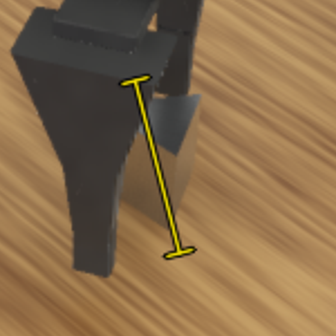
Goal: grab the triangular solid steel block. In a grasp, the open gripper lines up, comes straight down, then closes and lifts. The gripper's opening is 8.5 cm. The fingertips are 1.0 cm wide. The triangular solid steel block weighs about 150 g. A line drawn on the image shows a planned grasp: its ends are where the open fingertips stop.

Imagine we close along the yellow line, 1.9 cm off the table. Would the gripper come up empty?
No
